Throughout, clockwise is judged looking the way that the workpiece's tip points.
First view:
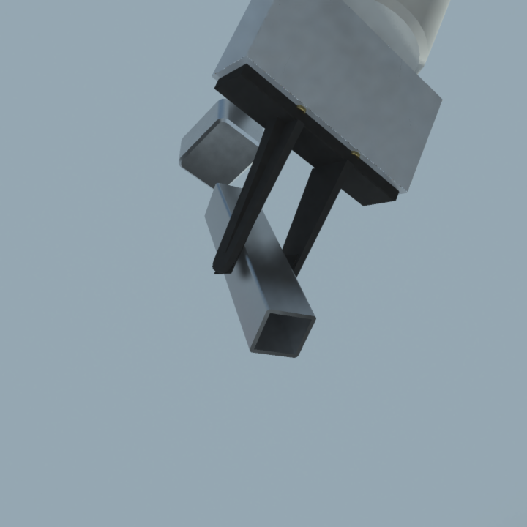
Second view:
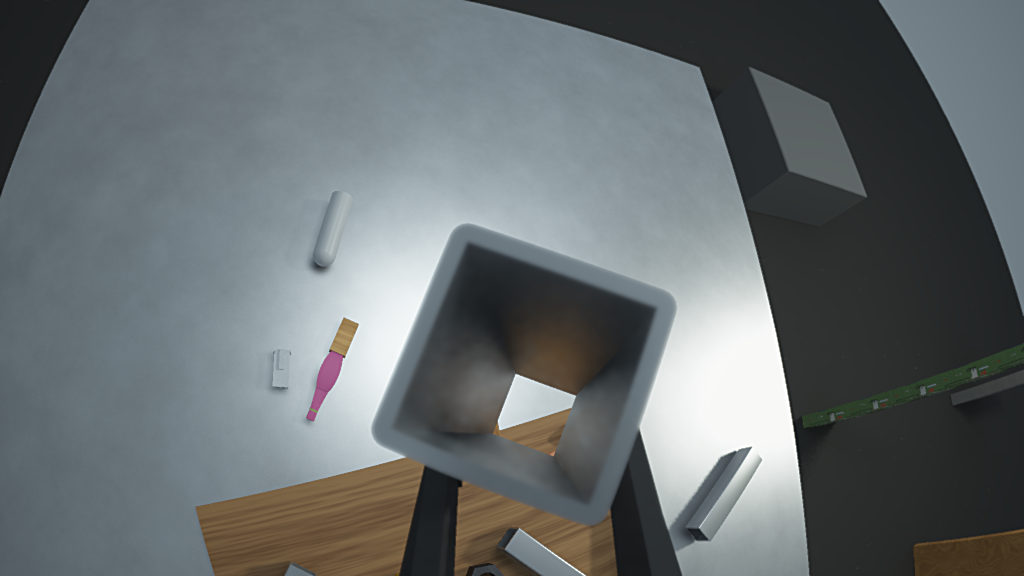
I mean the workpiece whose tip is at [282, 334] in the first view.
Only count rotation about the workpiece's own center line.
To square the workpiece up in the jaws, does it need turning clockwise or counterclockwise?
Counterclockwise
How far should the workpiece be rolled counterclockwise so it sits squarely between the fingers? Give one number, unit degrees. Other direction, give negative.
20.9
